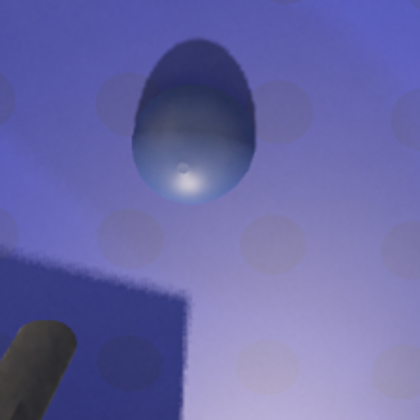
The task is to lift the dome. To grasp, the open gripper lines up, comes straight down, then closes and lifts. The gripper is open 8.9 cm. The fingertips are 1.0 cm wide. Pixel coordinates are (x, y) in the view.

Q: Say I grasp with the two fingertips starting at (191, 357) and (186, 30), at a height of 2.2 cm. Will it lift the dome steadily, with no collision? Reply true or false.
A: false
